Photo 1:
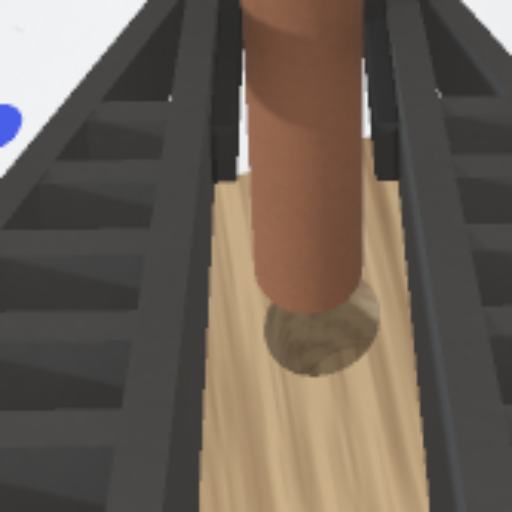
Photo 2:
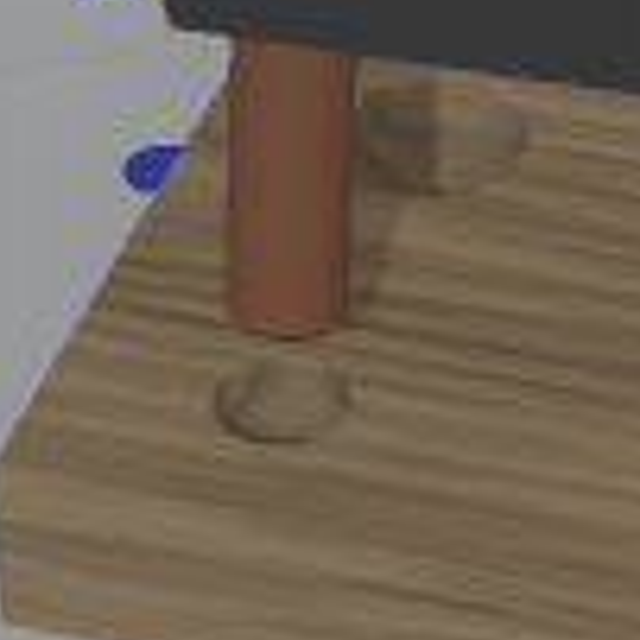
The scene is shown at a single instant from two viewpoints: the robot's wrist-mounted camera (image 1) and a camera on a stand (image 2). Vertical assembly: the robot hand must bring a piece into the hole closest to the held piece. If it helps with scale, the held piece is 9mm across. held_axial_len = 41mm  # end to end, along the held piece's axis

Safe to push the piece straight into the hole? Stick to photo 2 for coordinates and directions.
No. Tilt the piece's upper end 6 degrees left and 12 degrees towards the camera, pivoting on its leading end. Shift the piece 0.08 cm left. Then guide it straight in.
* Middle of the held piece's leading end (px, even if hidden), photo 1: [308, 272]
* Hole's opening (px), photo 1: [321, 320]
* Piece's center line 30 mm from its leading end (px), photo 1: [302, 11]
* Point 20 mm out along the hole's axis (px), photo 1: [261, 170]
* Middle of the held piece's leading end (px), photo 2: [286, 320]
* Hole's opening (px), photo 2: [282, 402]
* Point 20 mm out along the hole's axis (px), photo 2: [262, 181]
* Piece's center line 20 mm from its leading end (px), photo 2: [293, 65]
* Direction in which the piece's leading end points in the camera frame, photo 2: [-0.10, 0.85, 0.52]
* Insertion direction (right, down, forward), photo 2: [-0.03, 0.72, 0.70]
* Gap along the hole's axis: 0.73 cm
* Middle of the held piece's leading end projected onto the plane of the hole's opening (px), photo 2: [293, 399]
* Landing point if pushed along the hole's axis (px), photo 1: [329, 325]
